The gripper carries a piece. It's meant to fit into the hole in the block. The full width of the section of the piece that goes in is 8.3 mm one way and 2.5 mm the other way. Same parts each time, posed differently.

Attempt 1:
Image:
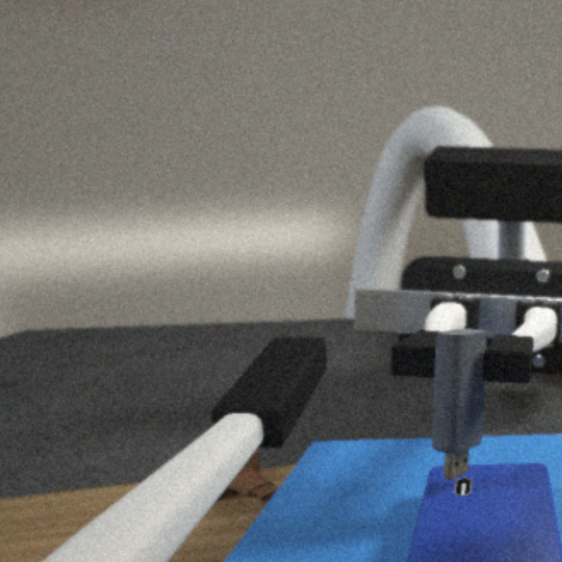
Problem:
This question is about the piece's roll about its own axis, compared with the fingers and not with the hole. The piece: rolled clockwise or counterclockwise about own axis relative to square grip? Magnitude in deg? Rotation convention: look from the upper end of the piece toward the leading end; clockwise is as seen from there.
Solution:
clockwise, 25°

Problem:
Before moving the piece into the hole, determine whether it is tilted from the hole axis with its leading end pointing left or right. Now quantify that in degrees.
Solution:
left, 5°

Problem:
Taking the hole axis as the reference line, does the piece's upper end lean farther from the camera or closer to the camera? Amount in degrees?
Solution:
farther, 5°

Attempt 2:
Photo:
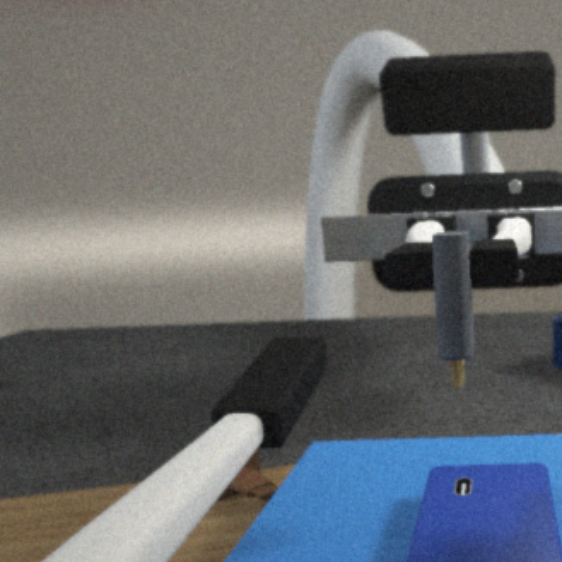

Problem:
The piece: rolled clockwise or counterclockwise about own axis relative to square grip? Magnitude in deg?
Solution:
0°

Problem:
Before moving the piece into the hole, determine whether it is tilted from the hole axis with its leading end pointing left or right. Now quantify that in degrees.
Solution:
0°

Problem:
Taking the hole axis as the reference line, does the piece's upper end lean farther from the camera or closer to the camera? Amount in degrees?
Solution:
0°

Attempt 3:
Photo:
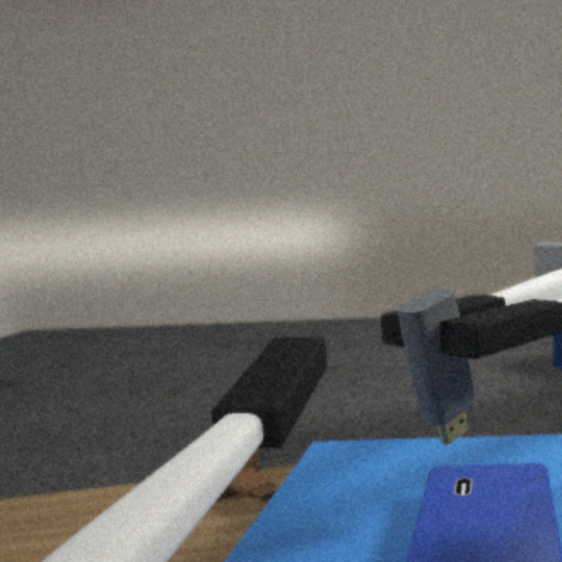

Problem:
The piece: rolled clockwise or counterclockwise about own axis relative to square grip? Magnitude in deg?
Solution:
0°

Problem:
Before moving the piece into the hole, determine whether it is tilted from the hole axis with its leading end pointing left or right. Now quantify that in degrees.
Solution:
right, 8°

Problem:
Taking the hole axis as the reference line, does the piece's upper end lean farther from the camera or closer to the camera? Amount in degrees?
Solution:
closer, 11°

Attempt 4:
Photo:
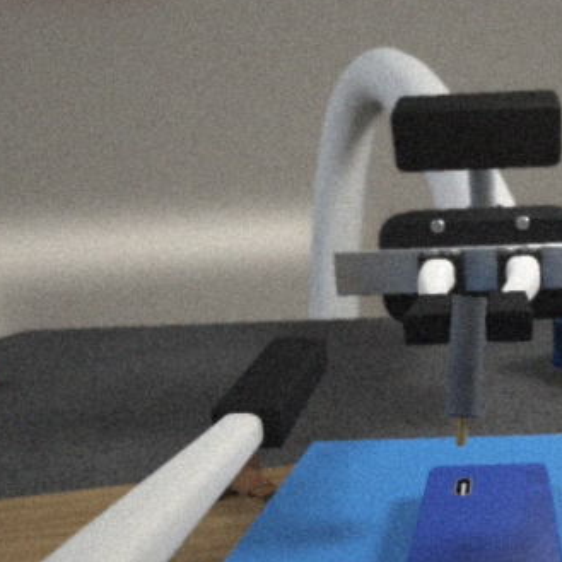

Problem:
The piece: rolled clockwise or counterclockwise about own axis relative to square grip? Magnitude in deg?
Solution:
0°

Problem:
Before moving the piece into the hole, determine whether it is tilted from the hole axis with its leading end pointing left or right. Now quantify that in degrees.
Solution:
left, 6°

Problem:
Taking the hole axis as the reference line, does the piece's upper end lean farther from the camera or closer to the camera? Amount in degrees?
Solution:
farther, 8°

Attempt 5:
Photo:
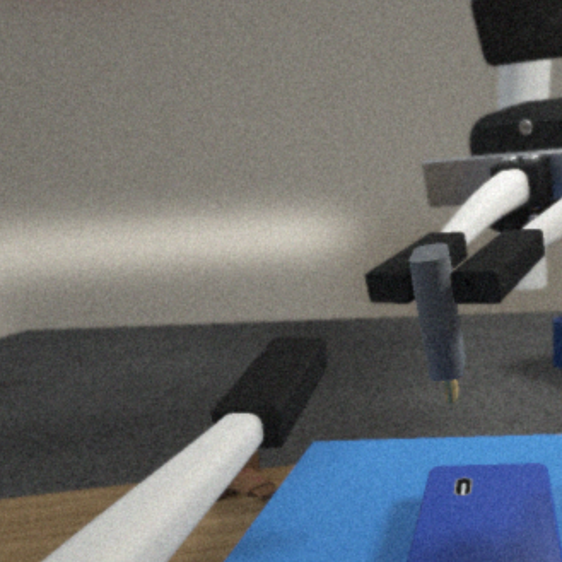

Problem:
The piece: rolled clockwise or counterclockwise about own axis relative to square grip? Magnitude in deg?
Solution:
counterclockwise, 19°

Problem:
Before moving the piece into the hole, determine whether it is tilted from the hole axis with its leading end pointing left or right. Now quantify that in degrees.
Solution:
right, 6°

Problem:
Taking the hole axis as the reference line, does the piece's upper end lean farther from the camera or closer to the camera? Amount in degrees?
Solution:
closer, 10°

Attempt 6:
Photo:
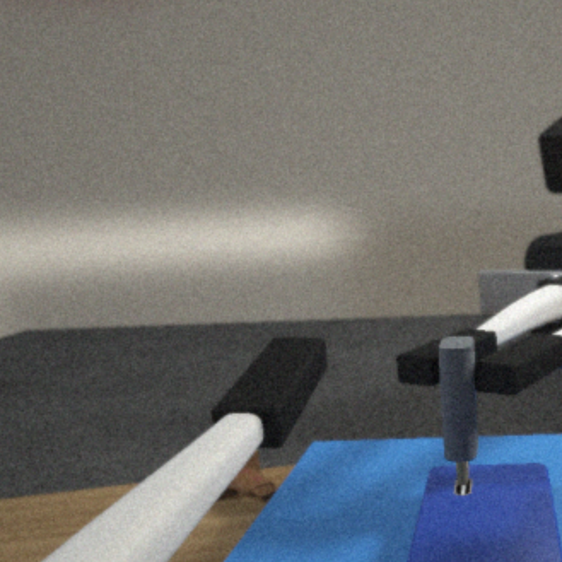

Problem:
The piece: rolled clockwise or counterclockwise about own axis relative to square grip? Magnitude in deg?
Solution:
counterclockwise, 26°

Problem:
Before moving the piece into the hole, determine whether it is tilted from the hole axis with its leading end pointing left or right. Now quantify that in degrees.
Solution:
0°

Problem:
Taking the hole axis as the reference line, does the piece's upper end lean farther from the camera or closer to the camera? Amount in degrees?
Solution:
0°

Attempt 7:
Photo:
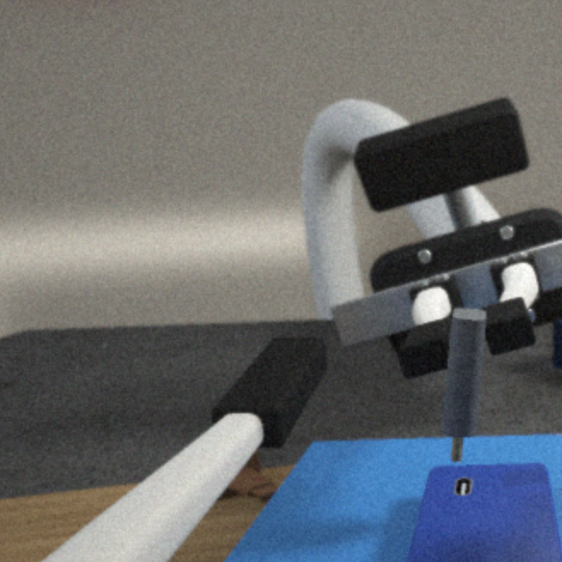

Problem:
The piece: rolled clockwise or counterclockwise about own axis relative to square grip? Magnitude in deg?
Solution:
0°

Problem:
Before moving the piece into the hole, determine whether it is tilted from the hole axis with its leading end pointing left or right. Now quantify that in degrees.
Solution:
left, 8°

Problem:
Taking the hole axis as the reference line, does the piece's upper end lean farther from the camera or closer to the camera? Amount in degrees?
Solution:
closer, 1°

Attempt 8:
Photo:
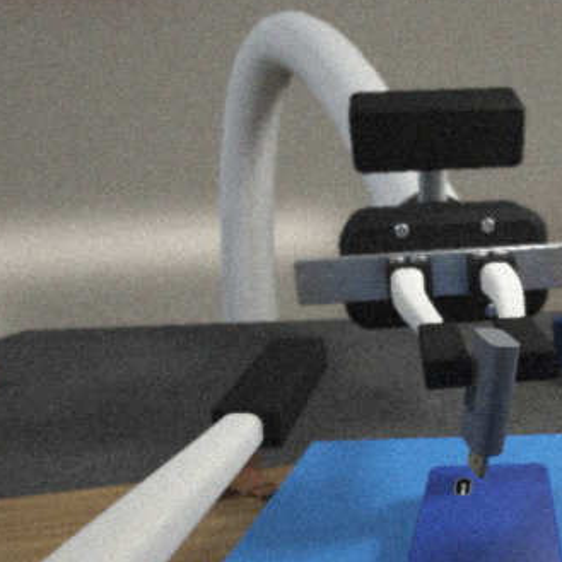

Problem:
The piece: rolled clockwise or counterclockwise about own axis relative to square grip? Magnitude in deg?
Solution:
counterclockwise, 14°

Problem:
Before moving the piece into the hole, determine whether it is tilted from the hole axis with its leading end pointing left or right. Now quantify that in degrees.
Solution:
left, 10°

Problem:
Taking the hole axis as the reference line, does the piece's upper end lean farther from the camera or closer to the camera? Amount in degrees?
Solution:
closer, 6°
